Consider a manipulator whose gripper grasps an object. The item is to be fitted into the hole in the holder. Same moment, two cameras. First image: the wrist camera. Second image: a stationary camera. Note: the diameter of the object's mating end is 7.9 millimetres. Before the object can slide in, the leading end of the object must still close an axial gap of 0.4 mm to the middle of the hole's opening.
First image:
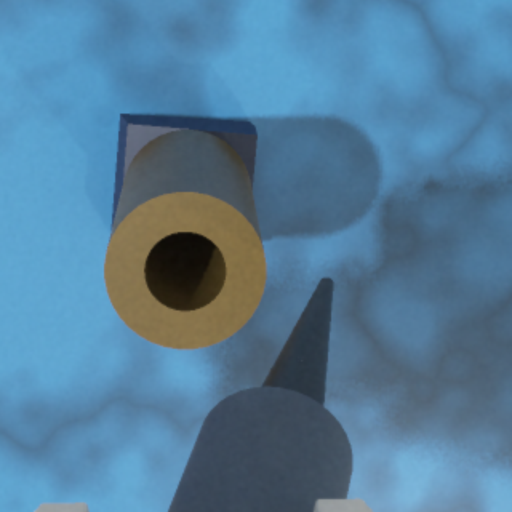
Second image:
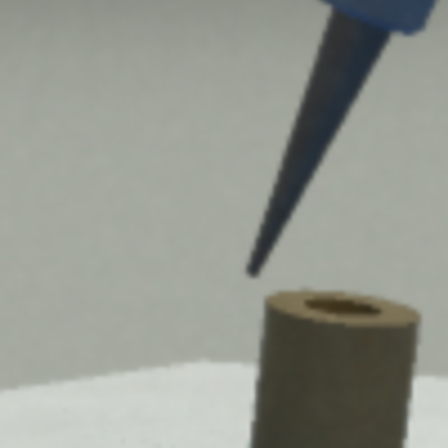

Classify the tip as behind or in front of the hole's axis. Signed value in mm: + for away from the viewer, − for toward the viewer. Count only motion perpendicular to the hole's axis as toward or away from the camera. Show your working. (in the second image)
The second image: tip at (251, 275), hole at (342, 307)
The first image: tip at (326, 283), hole at (185, 271)
Let g be the gap along the axis, d the offset away from the second image's camera, and s the offset to the right in the second image
s ≈ -11.1 mm
In the second image it looks 2.6 mm out along the axis: 0.98 g + 0.2 d = 2.6
In the first image it looks 15.7 mm across the axis (right is positive): 0.67 d - 0.74 s = 15.7
Solving: g = 0.4 mm, d = 11.2 mm
So: +11.2

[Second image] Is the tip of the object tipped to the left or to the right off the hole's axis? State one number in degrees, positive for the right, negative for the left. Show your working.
Tip at (251, 275)
30 mm back along its center line: (350, 48)
If it were straight, that would be at (277, 31)
The difference has a component of 73.8 px to the right
At about 8.56 px/mm, that's 73.8 / 8.56 = 8.6 mm
Its back end leans asin(8.6 / 30) = 17° that way, so its tip points to the left
So: -17

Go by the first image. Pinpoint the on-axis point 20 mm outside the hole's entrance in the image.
(184, 322)

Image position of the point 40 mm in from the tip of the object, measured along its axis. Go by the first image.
(265, 485)

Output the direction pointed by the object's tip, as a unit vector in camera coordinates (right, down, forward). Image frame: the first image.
[0.20, -0.37, 0.91]

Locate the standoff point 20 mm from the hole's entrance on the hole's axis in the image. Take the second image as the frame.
(361, 141)

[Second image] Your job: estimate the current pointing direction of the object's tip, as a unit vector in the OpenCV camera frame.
[-0.34, 0.91, 0.25]

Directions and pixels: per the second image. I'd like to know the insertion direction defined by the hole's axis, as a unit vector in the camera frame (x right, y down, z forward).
[-0.06, 0.98, 0.20]

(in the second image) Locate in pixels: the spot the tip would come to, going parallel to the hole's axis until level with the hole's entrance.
(250, 278)

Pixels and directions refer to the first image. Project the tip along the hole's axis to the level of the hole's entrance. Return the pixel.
(326, 282)

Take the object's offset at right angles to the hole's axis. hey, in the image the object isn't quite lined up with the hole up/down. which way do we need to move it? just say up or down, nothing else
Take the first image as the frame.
up

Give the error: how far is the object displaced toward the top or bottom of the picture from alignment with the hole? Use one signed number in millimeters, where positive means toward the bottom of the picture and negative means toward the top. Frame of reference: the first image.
+1.3 mm
